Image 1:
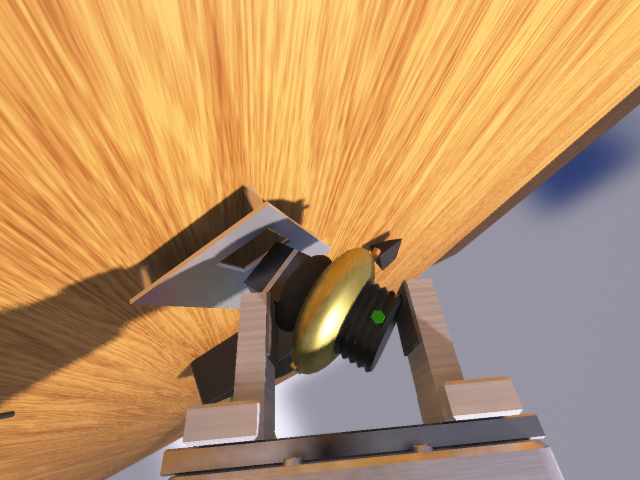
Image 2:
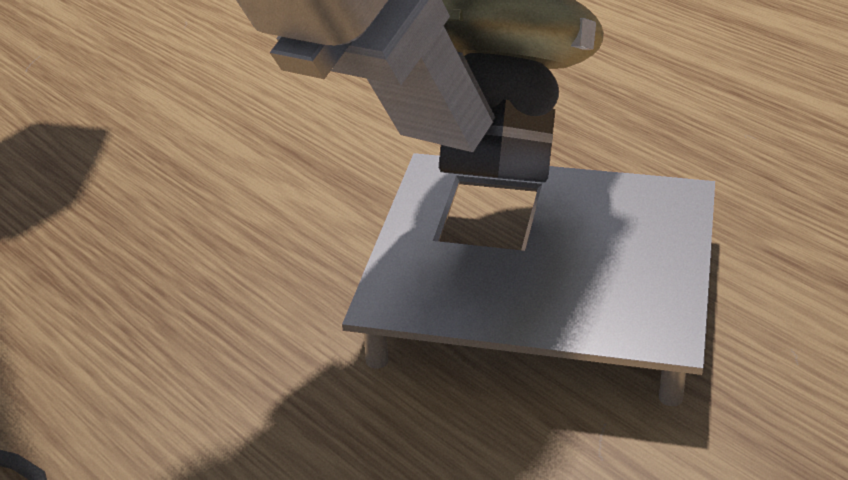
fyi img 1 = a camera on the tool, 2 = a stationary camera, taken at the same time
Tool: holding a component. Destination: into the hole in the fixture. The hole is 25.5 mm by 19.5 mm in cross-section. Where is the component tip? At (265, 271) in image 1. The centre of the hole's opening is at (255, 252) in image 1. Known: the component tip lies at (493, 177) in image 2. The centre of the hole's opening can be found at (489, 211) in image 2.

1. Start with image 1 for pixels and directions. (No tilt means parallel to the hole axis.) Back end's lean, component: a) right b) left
a
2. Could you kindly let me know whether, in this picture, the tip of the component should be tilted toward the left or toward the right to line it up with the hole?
The tip should be tilted toward the right.
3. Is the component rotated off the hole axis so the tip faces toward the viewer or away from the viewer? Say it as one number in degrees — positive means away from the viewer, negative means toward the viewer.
14
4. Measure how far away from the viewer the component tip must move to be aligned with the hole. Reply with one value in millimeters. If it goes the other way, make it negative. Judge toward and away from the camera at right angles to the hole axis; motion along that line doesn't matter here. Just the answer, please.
-0.9
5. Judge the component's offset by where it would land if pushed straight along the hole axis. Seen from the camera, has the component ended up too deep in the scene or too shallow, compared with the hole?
Too deep
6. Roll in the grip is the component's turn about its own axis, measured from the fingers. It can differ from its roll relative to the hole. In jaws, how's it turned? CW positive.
-11°
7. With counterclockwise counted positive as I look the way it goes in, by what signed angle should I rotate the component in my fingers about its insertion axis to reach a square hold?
-11°
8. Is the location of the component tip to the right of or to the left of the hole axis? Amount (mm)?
right, 0.6 mm
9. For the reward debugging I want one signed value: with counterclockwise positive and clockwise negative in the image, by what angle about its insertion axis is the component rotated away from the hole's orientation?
-24°
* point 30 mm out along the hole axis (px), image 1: (284, 313)
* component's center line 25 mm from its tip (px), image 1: (314, 296)
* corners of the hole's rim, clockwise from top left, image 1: (218, 264), (267, 229), (288, 241), (245, 271)
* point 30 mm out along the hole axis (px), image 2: (488, 101)
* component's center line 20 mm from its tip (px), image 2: (502, 91)
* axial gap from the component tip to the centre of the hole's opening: 9.7 mm
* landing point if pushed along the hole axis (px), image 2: (493, 211)
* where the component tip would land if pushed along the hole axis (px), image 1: (257, 252)
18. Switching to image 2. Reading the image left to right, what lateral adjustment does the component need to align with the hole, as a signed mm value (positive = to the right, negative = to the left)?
-1.1 mm
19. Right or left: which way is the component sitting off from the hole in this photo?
right
